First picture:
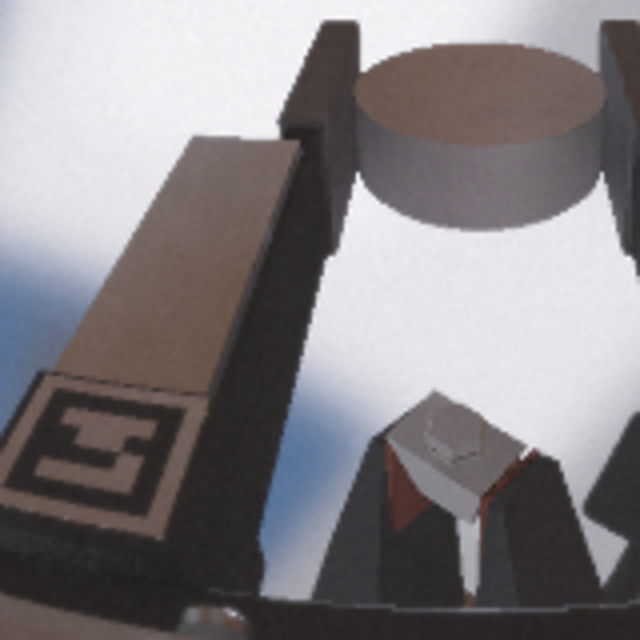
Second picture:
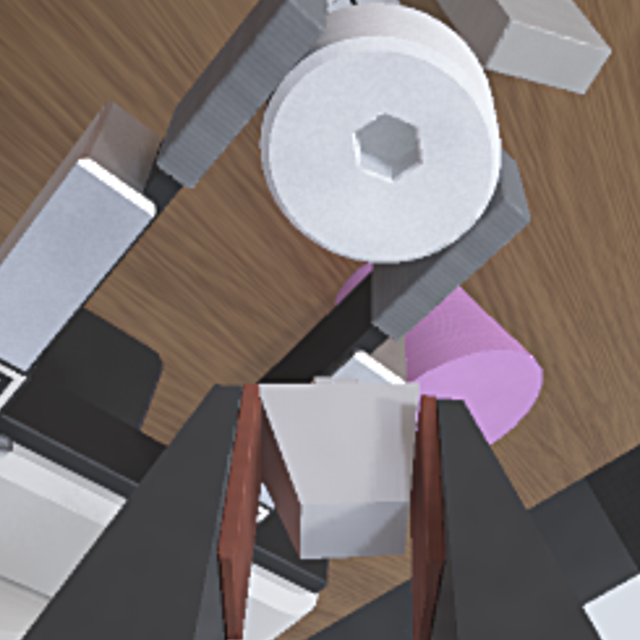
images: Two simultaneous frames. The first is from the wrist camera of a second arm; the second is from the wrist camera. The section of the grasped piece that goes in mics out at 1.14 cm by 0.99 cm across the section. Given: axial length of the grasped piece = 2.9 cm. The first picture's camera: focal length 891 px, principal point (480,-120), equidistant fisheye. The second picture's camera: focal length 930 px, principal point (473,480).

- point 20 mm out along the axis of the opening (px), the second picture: (388,209)
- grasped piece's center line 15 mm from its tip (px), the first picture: (457,463)
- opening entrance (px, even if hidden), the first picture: (486,163)
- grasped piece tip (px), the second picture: (334,405)
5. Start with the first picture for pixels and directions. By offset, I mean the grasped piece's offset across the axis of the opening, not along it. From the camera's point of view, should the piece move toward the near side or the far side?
Toward the far side.
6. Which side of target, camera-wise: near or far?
Near.
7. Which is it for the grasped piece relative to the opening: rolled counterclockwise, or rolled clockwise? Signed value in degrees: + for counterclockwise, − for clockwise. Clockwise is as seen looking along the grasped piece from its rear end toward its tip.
18
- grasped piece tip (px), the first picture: (455,424)
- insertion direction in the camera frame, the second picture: [-0.07, -0.72, 0.69]
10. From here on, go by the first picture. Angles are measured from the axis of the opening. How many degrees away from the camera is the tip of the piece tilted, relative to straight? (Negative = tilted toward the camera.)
-11°
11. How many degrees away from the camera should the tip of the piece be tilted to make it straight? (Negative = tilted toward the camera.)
11°
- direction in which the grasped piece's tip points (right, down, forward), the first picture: [0.00, -0.92, -0.38]
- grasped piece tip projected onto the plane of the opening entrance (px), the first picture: (454,219)
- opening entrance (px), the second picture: (387,148)
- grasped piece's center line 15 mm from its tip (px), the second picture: (343,464)
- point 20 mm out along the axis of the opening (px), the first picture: (485,256)
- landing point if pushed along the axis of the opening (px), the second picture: (342,235)
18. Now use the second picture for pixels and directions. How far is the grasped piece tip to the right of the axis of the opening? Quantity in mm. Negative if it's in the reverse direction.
-7.6
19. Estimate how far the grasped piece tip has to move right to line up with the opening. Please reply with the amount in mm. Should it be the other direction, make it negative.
7.6
